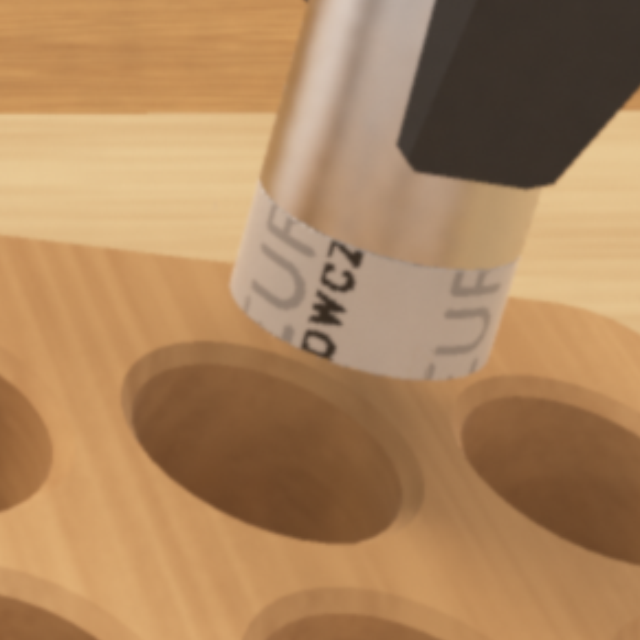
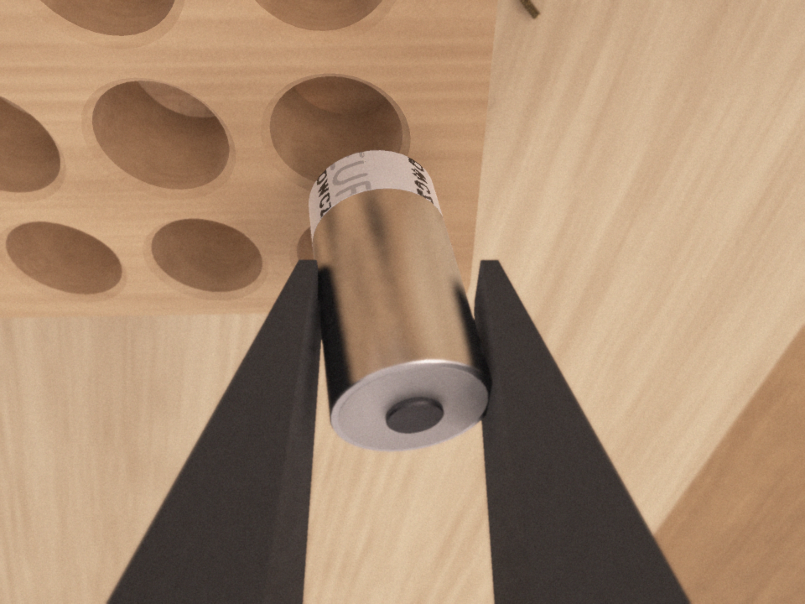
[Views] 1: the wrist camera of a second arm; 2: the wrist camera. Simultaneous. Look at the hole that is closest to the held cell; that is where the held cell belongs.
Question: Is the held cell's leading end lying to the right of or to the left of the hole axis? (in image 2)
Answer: right

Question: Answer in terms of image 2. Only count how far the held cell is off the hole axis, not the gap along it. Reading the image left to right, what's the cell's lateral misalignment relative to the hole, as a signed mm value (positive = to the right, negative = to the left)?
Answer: +8.2 mm

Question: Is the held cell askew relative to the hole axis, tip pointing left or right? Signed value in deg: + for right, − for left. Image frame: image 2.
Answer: -9

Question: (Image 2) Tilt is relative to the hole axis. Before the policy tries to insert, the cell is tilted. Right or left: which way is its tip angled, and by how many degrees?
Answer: Left, 9 degrees

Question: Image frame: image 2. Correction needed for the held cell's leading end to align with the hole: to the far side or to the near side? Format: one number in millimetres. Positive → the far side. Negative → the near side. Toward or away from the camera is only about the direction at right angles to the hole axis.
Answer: -7.2

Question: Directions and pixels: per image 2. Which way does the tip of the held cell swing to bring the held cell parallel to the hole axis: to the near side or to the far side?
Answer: near side

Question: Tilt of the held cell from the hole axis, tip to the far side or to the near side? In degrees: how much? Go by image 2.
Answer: 3° to the far side
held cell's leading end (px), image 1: (358, 319)
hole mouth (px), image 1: (273, 437)
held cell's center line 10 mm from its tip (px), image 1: (386, 226)
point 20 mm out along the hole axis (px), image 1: (346, 265)
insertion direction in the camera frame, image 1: [-0.31, 0.85, 0.43]
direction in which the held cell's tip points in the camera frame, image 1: [-0.24, 0.92, 0.31]
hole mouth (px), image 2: (336, 140)
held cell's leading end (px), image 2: (372, 201)
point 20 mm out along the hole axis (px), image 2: (329, 207)
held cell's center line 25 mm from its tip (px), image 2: (390, 292)
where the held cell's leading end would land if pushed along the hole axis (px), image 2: (373, 171)
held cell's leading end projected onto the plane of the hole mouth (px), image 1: (324, 399)

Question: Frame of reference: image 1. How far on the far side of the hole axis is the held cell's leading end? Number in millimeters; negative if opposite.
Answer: 10.5

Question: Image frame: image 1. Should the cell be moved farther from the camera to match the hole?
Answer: No
